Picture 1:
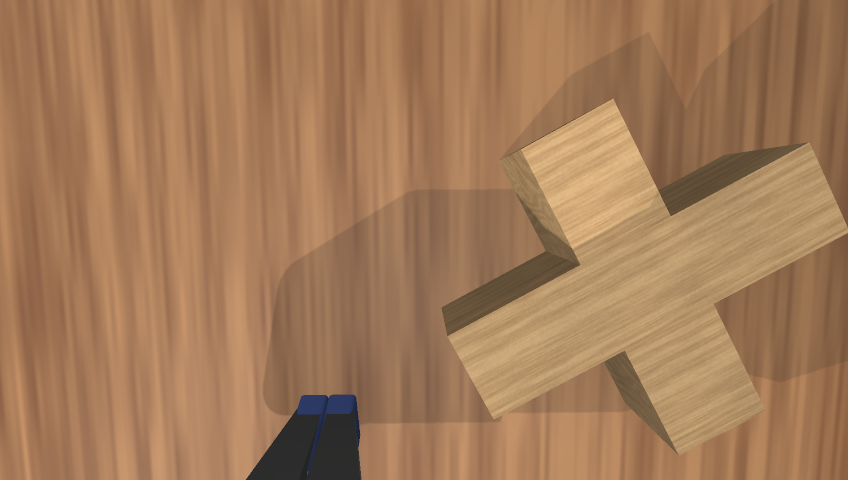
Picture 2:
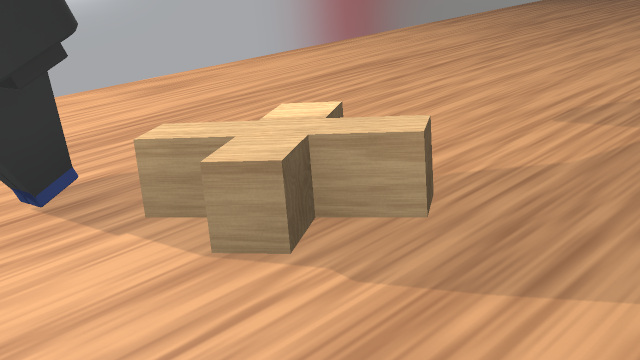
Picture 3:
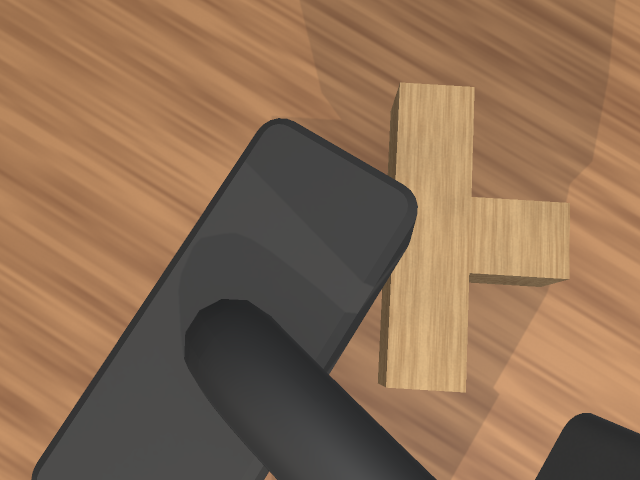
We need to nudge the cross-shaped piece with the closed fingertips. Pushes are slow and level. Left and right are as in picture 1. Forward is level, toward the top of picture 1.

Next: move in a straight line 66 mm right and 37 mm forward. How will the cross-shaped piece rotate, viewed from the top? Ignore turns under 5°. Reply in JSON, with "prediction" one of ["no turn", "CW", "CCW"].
{"prediction": "no turn"}
